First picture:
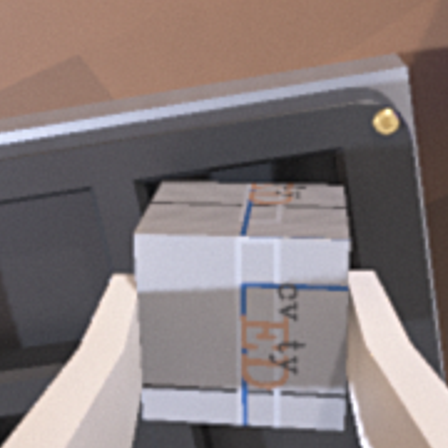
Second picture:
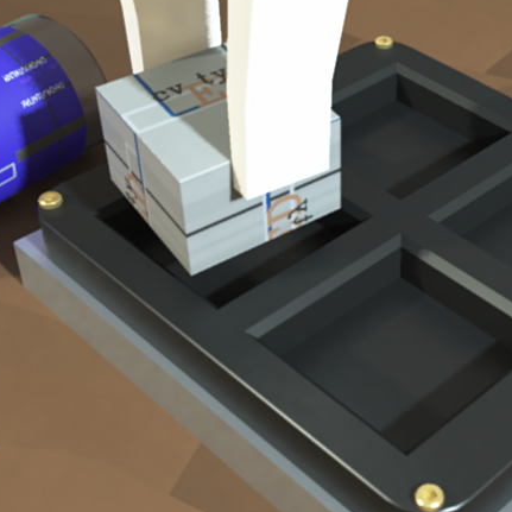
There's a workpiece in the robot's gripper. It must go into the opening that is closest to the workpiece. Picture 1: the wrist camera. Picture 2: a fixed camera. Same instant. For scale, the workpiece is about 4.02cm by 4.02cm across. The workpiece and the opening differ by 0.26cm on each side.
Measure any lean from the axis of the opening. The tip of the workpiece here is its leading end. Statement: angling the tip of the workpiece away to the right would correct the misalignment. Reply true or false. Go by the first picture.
false
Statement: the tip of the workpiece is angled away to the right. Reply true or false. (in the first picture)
true
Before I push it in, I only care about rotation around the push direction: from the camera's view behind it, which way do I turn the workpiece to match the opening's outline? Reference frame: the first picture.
Counterclockwise
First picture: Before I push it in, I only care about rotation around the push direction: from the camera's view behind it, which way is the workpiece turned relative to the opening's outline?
Clockwise
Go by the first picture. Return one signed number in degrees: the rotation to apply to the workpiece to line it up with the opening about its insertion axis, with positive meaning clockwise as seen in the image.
-9
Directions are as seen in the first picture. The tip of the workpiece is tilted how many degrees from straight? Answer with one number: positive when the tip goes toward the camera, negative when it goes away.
-2°
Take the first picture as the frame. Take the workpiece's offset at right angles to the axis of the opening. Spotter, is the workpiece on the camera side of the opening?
Yes
